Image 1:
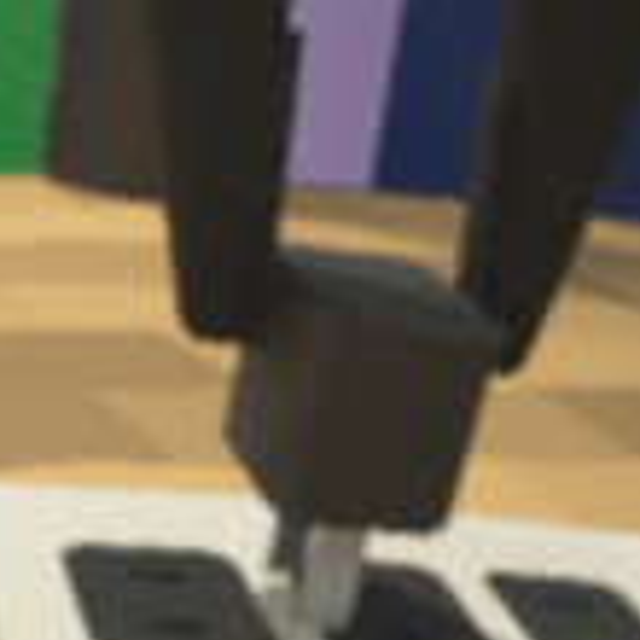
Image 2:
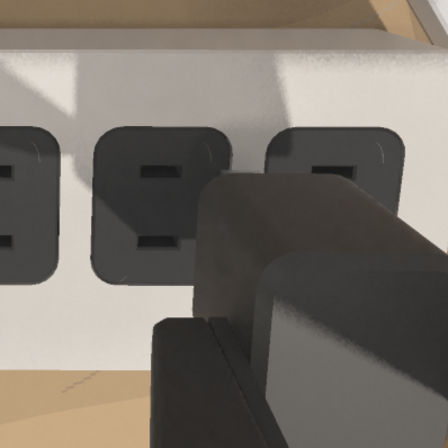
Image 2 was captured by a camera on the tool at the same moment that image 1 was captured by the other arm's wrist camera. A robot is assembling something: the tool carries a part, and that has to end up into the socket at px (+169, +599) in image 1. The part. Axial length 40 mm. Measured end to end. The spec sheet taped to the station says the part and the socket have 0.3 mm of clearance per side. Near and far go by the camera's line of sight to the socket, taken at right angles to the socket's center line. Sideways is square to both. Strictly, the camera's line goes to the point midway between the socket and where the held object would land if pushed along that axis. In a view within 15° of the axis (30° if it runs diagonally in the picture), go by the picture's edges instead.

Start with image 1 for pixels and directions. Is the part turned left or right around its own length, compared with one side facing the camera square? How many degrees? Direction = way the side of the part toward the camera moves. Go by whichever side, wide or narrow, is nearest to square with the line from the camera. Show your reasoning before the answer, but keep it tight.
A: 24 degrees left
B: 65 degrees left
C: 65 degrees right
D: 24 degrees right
Across its tip, its midline runs from (276, 597) to (325, 601)
Square to the camera, that would run from (276, 592) to (326, 606)
So it's rolled about 24° right
Answer: D

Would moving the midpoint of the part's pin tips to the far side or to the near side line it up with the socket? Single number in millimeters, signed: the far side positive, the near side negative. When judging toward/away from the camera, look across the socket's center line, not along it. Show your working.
Image 1: tip at (301, 599), socket at (169, 599)
Image 2: tip at (236, 209), socket at (329, 208)
Let g be the gap along the axis, d the offset away from image 1's camera, and s the offset to the right in image 1
s ≈ 15.3 mm
In image 1 it looks 3.1 mm out along the axis: 0.89 g + 0.45 d - 0.02 s = 3.1
In image 2 it looks 10.4 mm across the axis (down is positive): 0.94 d + 0.35 s = 10.4
Solving: g = 1.1 mm, d = 5.4 mm
Answer: -5.4

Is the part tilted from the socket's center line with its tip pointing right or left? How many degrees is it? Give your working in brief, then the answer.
Tip at (301, 599)
30 mm back along its center line: (359, 366)
If it were straight, that would be at (353, 365)
The difference has a component of 6.0 px right
At about 9.03 px/mm, that's 6.0 / 9.03 = 0.7 mm
Its back end leans asin(0.7 / 30) = 1° that way, so its tip points left
Answer: 1 degree left
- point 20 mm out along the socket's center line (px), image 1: (197, 443)
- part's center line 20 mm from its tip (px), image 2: (284, 271)
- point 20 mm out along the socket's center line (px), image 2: (399, 270)
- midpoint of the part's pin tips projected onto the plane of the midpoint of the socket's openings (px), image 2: (233, 206)
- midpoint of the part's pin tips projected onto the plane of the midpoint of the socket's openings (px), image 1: (299, 607)

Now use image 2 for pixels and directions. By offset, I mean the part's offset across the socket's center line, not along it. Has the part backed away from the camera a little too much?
No

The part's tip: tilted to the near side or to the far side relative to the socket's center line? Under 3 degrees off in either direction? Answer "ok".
ok

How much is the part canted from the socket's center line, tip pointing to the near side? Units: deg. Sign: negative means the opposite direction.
-1
